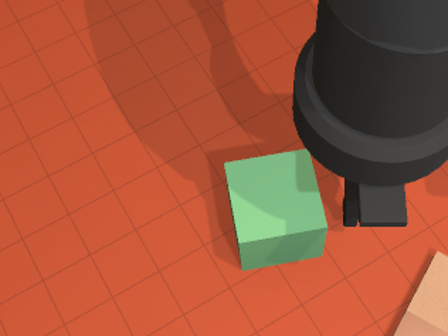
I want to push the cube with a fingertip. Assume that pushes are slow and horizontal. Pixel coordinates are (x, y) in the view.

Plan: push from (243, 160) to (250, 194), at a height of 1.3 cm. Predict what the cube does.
It slides, and turns counterclockwise by about 15° (seen from above).
